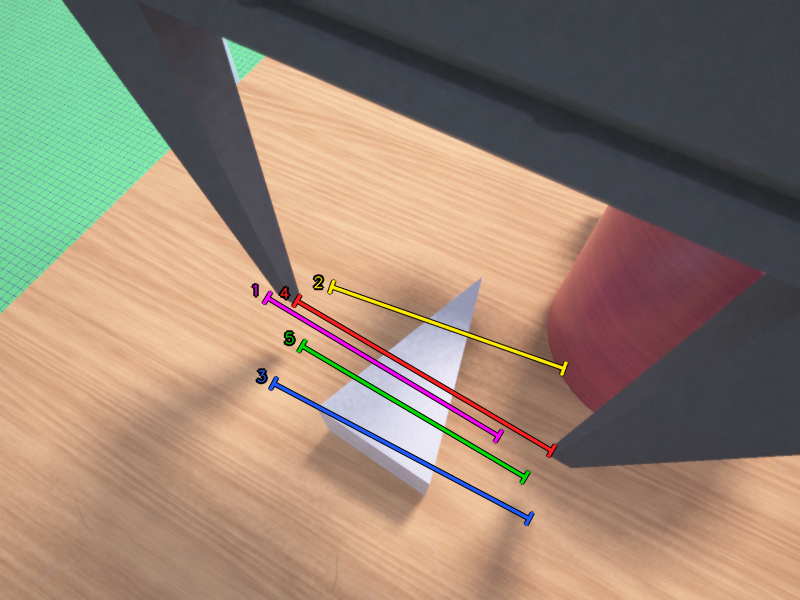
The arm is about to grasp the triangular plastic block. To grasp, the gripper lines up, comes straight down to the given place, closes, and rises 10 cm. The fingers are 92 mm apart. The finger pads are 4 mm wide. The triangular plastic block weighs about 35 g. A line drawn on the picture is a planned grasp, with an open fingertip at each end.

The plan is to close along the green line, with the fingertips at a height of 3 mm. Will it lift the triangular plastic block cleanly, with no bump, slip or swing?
Yes.
